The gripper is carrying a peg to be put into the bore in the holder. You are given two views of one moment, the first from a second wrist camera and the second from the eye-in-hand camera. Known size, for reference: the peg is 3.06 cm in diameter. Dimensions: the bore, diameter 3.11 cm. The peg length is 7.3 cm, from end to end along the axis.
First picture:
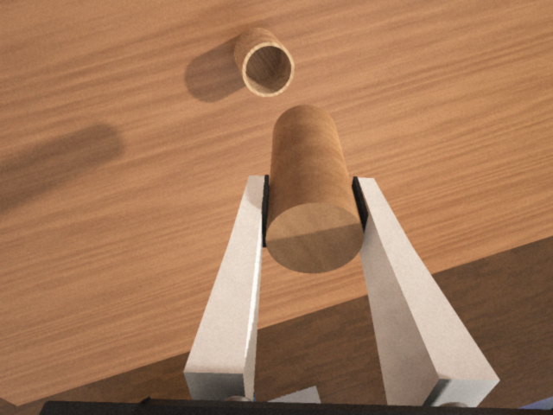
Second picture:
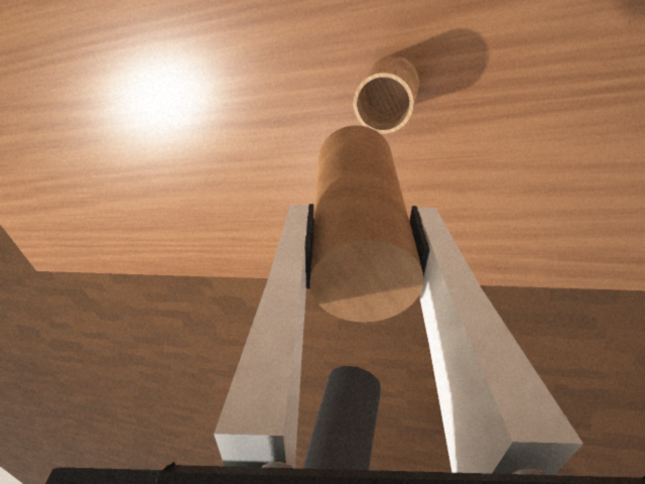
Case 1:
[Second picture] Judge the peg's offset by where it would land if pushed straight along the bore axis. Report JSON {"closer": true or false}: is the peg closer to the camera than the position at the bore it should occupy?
{"closer": true}

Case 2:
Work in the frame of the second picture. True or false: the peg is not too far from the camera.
True

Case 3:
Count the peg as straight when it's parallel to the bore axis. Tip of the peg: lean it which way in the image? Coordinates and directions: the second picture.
Right
